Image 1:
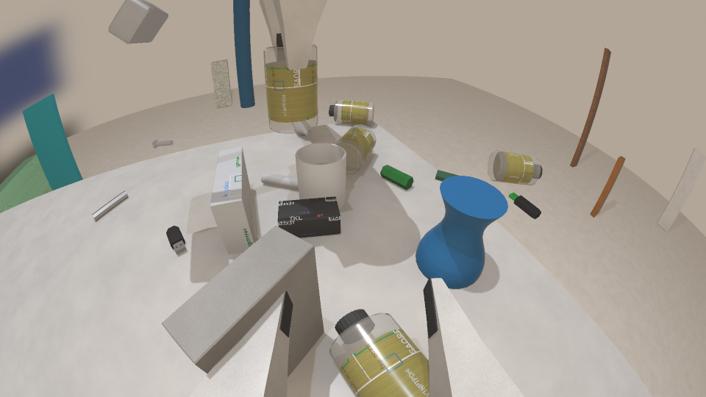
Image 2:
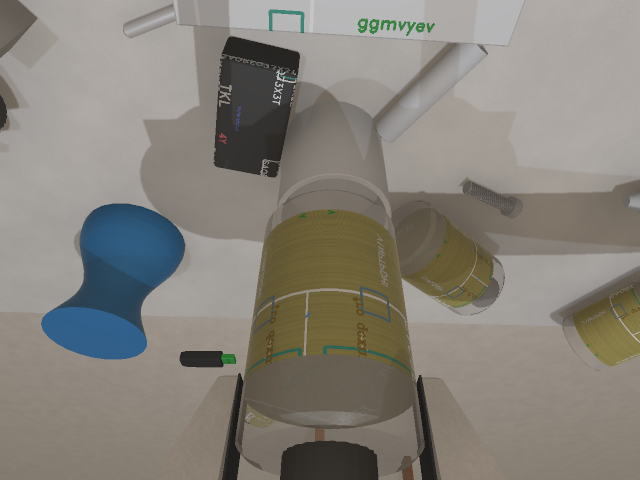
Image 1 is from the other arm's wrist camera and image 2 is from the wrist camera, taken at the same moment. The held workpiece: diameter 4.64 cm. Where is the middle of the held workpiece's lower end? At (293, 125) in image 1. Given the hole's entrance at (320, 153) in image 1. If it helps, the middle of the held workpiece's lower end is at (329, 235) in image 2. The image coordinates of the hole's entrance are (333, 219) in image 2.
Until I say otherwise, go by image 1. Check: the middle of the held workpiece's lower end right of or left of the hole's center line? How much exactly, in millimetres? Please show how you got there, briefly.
Leading end at (293, 125), hole at (320, 153)
Gap along the axis ≈ 35.7 mm
Pushed straight in, it lands at (296, 158)
Its miss has a component of 24.8 px left
Scale that way ≈ 0.97 px/mm
Offset = 24.8 / 0.97 = 25.6 mm
=> left, 25.6 mm
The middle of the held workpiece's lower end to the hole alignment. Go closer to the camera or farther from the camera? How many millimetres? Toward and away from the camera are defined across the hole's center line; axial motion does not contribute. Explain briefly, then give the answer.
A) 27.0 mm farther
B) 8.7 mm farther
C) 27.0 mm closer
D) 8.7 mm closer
Image 1: leading end at (293, 125), hole at (320, 153)
Image 2: leading end at (329, 235), hole at (333, 219)
Let g be the gap along the axis, d the offset away from image 1's camera, and s the offset to the right in image 1
s ≈ -25.5 mm
In image 1 it looks 27.5 mm out along the axis: 0.9 g + 0.44 d + 0.02 s = 27.5
In image 2 it looks -1.5 mm across the axis (right is positive): 0.96 d - 0.27 s = -1.5
Solving: g = 35.4 mm, d = -8.7 mm
=> B
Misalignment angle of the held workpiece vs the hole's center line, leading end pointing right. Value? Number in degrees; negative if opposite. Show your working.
Leading end at (293, 125)
50 mm back along its center line: (291, 73)
If it were straight, that would be at (291, 73)
The difference has a component of 0.0 px left
At about 1.13 px/mm, that's 0.0 / 1.13 = 0.0 mm
Its tail end leans asin(0.0 / 50) = 0° that way
=> 0
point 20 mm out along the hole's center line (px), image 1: (320, 135)
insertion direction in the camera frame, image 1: [-0.03, 0.81, 0.59]
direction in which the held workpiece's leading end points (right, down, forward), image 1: [-0.03, 0.81, 0.59]
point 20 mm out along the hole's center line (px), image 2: (333, 251)
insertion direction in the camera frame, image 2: [0.02, -0.73, 0.69]
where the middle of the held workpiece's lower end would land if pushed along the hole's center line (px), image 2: (329, 173)
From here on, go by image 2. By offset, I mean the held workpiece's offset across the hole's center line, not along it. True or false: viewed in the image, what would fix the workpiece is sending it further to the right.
True
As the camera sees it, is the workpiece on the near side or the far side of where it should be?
the near side
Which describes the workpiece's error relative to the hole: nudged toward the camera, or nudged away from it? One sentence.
It's nudged toward the camera.
